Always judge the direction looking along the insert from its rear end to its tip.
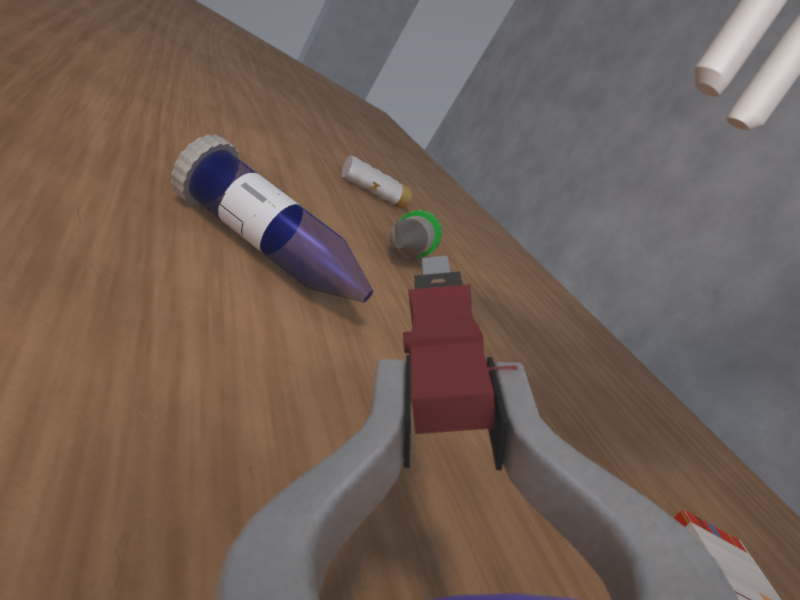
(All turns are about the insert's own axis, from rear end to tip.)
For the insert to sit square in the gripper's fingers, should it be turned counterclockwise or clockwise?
clockwise

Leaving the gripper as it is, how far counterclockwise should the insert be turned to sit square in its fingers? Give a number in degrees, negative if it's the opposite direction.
-7
